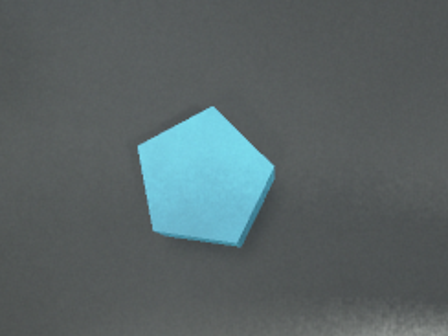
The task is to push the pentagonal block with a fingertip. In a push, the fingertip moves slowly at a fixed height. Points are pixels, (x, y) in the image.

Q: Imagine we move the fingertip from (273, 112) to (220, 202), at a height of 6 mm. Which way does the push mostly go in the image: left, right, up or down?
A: down

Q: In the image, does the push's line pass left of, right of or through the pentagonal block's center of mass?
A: Right of it

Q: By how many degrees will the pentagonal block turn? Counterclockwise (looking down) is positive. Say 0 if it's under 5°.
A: -37
